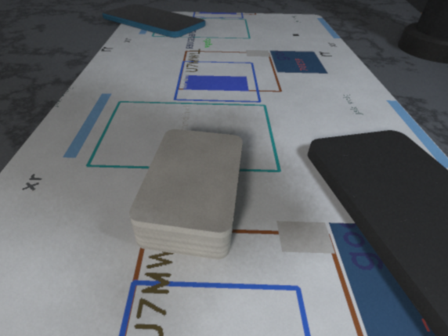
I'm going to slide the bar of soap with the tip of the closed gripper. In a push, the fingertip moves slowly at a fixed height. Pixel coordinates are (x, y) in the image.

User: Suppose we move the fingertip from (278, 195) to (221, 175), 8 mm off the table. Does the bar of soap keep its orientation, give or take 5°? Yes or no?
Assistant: No

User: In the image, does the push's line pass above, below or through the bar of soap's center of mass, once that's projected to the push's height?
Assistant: Above it

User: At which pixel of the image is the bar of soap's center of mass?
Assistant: (193, 185)
